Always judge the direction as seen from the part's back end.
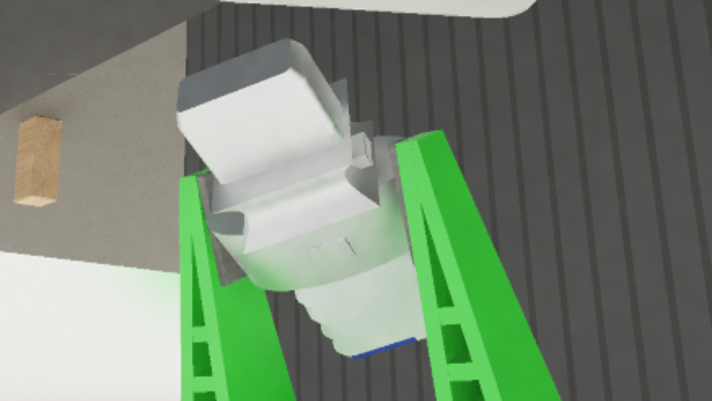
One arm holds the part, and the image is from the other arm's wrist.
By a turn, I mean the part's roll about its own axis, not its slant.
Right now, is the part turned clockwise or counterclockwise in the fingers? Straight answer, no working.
clockwise

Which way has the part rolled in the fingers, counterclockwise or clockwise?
clockwise
